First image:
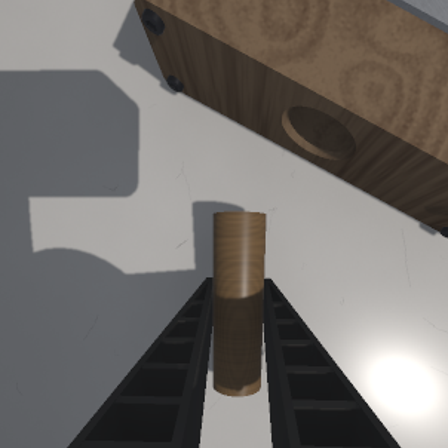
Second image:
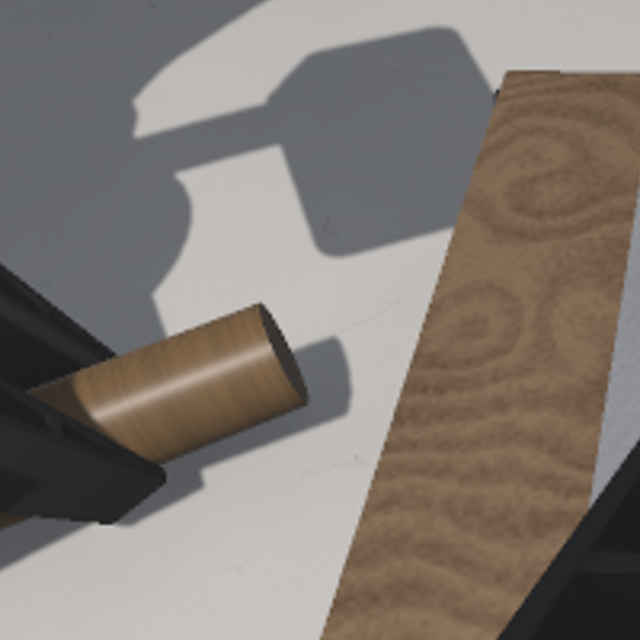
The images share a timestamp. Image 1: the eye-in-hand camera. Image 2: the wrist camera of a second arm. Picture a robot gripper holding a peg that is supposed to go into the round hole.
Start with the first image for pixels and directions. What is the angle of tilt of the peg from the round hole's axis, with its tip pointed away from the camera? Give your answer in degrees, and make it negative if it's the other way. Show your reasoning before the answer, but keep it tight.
If it were straight, the peg would be seen about 81° from end-on
It's seen about 85° from end-on
Its rear end leans 85 - 81 = 4° away from the camera, so its tip points towards the camera
Answer: -4
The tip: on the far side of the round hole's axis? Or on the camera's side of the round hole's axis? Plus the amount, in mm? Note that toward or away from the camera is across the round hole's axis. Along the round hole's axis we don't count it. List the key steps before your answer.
The first image: tip at (239, 214), round hole at (317, 135)
The second image: tip at (284, 354), round hole at (461, 380)
Let g be the gap along the axis, d the offset away from the first image's camera, and s the offset to the right in the first image
s ≈ -10.1 mm
In the first image it looks 30.3 mm out along the axis: 0.9 g + 0.43 d + 0.02 s = 30.3
In the second image it looks 26.6 mm out along the axis: 0.96 g - 0.21 d + 0.17 s = 26.6
Solving: g = 30.9 mm, d = 6.3 mm
Answer: far side, 6.3 mm
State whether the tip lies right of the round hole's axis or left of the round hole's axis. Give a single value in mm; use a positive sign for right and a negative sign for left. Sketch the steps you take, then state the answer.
Tip at (239, 214), round hole at (317, 135)
Gap along the axis ≈ 30.8 mm
Pushed straight in, it lands at (285, 127)
Its miss has a component of 32.3 px left
Scale that way ≈ 3.19 px/mm
Offset = 32.3 / 3.19 = 10.1 mm
Answer: -10.1
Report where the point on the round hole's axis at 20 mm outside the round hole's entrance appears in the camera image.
(285, 195)
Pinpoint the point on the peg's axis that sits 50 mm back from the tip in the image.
(237, 357)
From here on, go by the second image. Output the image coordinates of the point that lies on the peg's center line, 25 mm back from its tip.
(118, 419)
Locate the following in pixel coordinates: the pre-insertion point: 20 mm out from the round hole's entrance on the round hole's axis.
(324, 379)
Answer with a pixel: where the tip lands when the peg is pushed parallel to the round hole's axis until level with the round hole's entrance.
(481, 355)
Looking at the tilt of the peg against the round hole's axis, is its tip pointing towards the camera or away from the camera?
away
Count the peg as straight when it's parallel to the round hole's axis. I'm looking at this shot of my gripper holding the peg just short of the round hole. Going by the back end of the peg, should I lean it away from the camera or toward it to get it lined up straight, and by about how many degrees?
Away from the camera, 15°
